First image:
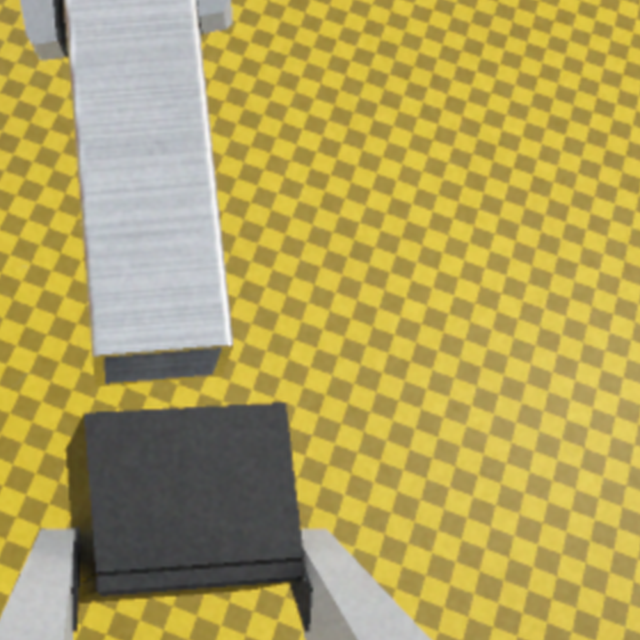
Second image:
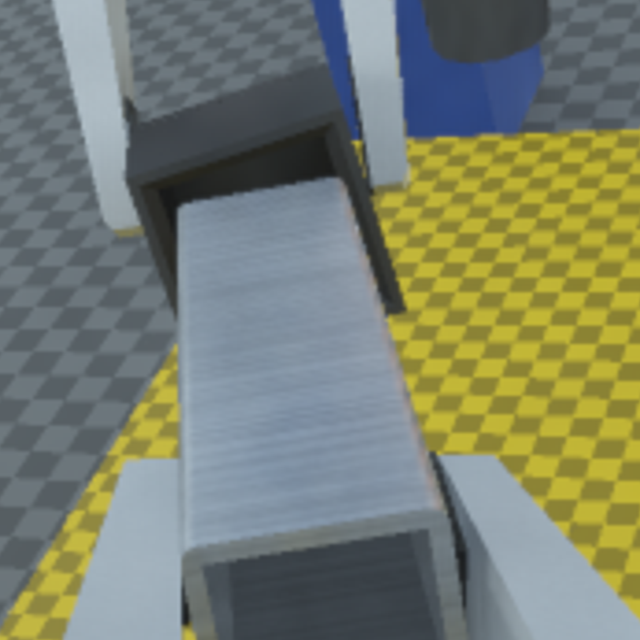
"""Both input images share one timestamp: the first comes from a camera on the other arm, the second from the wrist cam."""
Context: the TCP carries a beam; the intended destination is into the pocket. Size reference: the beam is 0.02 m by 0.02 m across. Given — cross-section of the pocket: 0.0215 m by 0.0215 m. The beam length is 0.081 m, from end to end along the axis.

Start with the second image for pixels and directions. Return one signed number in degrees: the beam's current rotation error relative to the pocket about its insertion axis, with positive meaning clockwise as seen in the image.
8

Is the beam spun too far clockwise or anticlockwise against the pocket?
clockwise

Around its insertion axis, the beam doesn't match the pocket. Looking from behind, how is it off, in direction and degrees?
Clockwise by 8°

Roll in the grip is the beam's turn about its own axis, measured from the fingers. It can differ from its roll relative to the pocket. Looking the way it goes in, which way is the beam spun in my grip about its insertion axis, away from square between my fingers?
Counterclockwise
